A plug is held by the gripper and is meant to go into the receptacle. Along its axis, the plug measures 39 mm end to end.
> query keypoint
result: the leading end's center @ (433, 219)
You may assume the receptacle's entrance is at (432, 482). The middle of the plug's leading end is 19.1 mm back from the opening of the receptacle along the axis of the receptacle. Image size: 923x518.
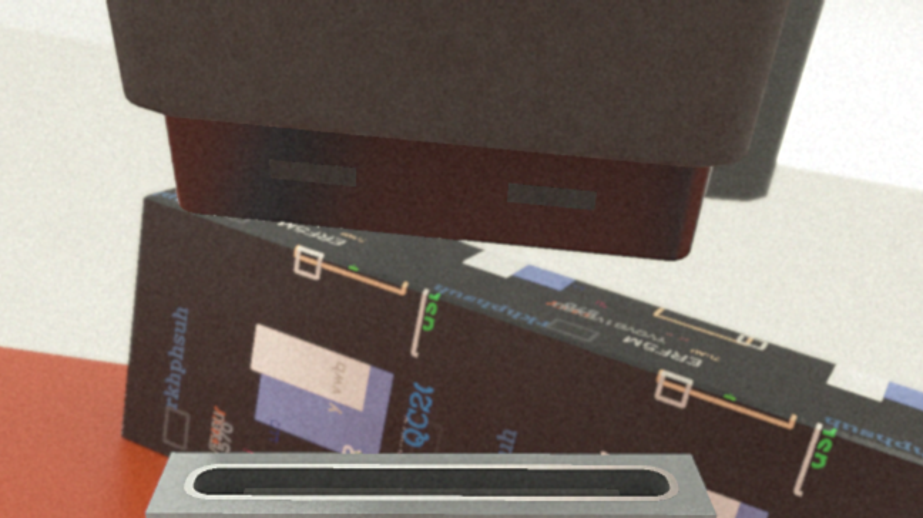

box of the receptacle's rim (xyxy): [197, 468, 670, 497]
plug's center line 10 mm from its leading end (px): (438, 90)
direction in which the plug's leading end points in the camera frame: [-0.03, 0.65, 0.76]
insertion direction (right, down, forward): [-0.01, 0.92, 0.39]
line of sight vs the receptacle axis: 62.7°
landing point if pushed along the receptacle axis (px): (432, 482)
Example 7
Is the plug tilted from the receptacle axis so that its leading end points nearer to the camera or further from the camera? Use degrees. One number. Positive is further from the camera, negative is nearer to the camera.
26.5
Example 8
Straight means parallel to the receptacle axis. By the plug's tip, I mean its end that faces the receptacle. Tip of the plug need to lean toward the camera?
Yes
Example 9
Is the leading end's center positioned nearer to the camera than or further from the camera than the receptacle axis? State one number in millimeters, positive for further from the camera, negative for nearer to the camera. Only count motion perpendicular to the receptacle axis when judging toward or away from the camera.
0
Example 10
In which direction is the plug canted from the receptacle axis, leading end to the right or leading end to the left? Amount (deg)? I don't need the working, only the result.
1.3° left
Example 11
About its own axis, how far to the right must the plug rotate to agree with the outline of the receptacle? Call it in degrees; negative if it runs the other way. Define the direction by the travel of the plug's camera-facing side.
6.3
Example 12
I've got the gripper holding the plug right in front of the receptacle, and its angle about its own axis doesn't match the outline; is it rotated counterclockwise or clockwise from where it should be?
It's rotated 6.3° clockwise from where it should be.
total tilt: 26.6°
